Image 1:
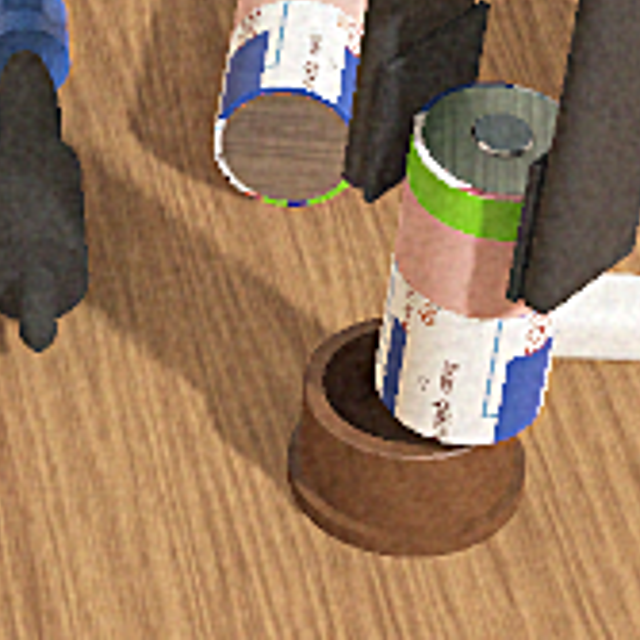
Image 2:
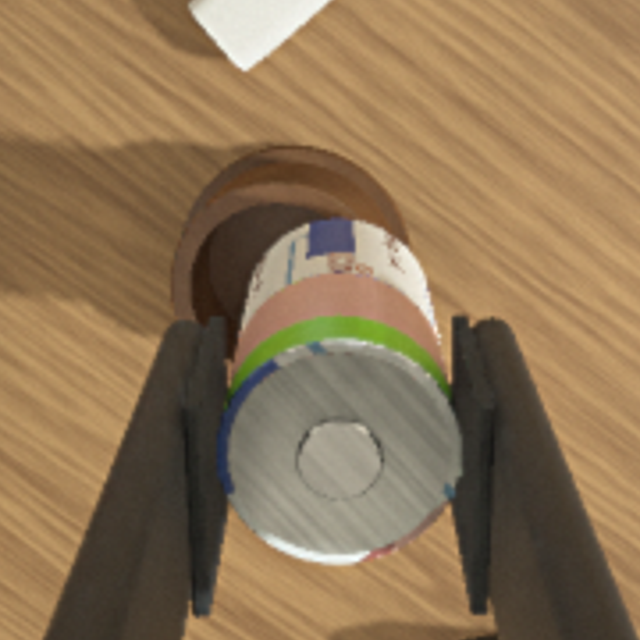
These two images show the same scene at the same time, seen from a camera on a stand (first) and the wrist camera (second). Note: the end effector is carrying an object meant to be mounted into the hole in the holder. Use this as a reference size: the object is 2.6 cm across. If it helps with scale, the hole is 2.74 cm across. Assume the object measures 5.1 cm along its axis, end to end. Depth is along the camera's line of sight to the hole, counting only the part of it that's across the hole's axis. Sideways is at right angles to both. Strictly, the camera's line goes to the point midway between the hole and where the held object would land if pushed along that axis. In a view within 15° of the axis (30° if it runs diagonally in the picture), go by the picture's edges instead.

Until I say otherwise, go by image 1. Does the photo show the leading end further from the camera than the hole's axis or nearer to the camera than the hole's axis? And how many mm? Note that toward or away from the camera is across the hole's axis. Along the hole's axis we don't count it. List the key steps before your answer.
Image 1: leading end at [459, 384], hole at [410, 383]
Image 2: leading end at [338, 305], hole at [279, 292]
Let g be the gap along the axis, d the offset away from image 1's camera, and s the offset to the right in image 1
s ≈ 7.5 mm
In image 1 it looks 0.5 mm out along the axis: 0.76 g + 0.65 d - 0.01 s = 0.5
In image 2 it looks 8.5 mm across the axis (right is positive): -0.9 d + 0.43 s = 8.5
Solving: g = 5.8 mm, d = -5.9 mm
Final answer: Nearer, 5.9 mm
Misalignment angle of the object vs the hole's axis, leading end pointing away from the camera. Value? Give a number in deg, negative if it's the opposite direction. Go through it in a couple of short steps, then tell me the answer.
Leading end at [459, 384]
50 mm back along its center line: [502, 138]
If it were straight, that would be at [475, 121]
The difference has a component of 14.6 px nearer to the camera
At about 4.13 px/mm, that's 14.6 / 4.13 = 3.5 mm
Its rear end leans asin(3.5 / 50) = 4° that way, so its leading end points further from the camera
Final answer: 4
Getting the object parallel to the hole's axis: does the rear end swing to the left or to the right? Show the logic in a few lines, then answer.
Leading end at [459, 384]
50 mm back along its center line: [502, 138]
If it were straight, that would be at [475, 121]
The difference has a component of 27.9 px to the right
At about 6.92 px/mm, that's 27.9 / 6.92 = 4.0 mm
Its rear end leans asin(4.0 / 50) = 5° that way, so its leading end points to the left
Final answer: Left
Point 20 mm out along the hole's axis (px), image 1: [415, 283]
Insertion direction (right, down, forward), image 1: [0.00, 0.86, 0.51]
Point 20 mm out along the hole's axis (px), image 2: [256, 337]
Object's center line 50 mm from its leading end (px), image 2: [339, 456]
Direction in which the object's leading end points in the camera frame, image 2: [-0.01, -0.31, 0.95]
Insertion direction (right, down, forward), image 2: [0.10, -0.30, 0.95]
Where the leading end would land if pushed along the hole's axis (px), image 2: [342, 293]
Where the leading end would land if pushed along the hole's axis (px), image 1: [457, 412]
